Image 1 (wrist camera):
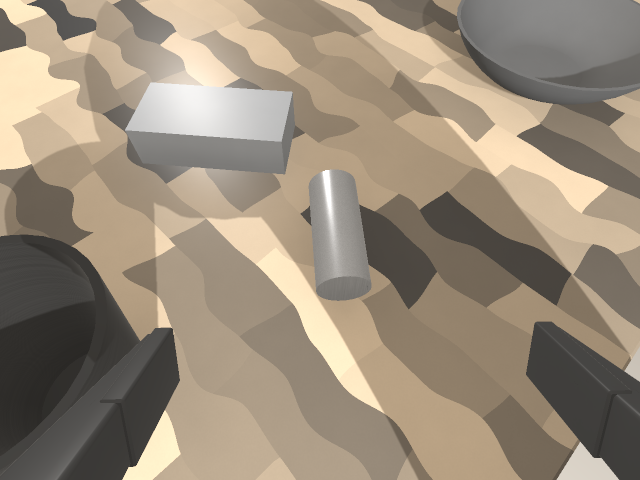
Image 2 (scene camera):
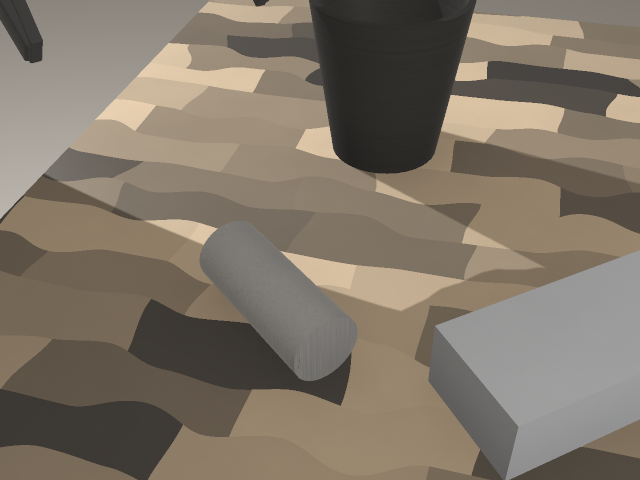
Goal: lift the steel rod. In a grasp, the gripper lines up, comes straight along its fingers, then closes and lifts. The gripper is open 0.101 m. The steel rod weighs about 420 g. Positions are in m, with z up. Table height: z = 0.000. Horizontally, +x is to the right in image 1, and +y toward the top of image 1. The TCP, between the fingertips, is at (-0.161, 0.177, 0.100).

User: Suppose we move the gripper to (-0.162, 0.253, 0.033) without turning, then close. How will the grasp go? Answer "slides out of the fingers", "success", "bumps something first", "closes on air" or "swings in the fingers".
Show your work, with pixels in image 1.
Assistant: Open fingertips: (242, 249) and (431, 246)
Their height above the table: 0.033 m
Way in: clear.
The fingers overlap it by 0.005 m from their tips.
They meet a corner or a slope.
That's too steep for friction to hold.
Answer: slides out of the fingers

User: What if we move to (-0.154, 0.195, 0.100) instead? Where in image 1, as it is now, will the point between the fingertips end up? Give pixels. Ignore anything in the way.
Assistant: (373, 294)

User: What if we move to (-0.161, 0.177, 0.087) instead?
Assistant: (350, 364)

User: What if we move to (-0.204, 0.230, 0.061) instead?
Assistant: (246, 259)

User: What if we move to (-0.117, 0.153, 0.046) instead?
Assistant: (468, 461)

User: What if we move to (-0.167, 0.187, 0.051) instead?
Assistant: (330, 364)

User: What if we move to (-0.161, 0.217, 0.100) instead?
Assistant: (348, 236)

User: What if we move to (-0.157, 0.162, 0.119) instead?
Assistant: (381, 392)
